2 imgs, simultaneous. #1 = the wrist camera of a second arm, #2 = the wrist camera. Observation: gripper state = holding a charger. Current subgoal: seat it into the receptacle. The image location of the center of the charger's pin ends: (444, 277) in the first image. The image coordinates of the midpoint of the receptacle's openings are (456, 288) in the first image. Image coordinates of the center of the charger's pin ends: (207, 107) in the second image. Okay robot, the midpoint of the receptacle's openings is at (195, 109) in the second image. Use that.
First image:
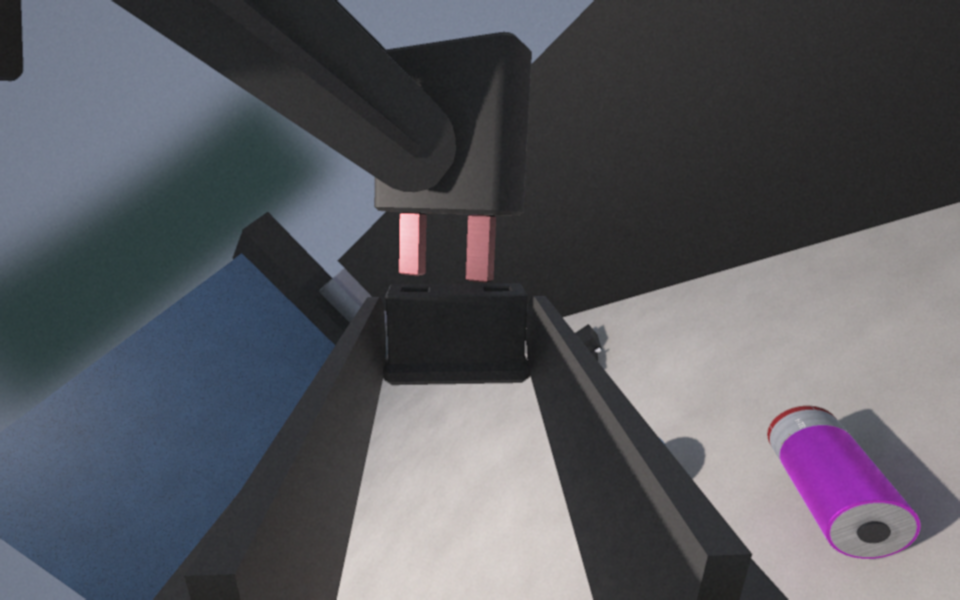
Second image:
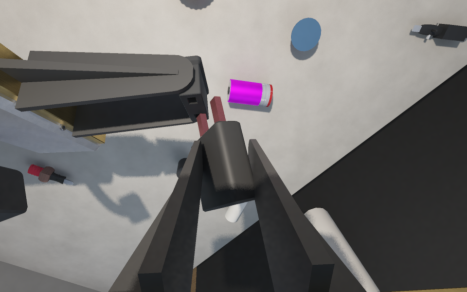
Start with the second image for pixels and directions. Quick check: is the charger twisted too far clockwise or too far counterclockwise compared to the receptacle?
clockwise

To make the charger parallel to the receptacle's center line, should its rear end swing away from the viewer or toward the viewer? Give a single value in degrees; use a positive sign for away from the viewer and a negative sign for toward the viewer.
-1

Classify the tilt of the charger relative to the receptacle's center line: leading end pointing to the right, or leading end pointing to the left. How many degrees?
left, 7 degrees

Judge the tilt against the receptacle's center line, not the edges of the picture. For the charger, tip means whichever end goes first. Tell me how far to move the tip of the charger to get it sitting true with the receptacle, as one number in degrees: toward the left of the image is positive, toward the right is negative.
-7°

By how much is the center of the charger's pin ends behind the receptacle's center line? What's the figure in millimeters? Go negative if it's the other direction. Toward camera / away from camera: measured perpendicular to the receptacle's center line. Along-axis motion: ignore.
-4.1

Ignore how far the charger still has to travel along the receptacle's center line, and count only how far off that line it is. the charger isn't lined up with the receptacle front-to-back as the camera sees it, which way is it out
forward, toward the camera

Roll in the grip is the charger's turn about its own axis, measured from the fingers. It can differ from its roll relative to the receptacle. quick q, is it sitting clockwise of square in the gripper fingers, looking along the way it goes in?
yes

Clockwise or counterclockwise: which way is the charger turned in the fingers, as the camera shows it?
clockwise

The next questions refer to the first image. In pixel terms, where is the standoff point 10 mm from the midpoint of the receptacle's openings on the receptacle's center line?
(456, 252)

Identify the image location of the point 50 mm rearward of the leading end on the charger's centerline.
(450, 90)

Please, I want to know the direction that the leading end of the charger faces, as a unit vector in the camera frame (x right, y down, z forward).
[-0.04, 0.99, 0.17]

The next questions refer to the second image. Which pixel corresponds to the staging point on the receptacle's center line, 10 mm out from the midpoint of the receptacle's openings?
(196, 123)

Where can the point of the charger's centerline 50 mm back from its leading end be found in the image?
(224, 188)

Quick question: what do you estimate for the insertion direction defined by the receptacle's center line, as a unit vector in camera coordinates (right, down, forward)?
[-0.10, -0.95, 0.29]

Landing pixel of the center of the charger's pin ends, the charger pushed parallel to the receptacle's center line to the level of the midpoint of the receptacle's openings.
(207, 105)

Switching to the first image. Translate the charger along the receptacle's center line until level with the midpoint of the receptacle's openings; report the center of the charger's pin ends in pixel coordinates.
(444, 282)

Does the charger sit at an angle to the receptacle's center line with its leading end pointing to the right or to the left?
left

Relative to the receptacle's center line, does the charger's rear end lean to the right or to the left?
right
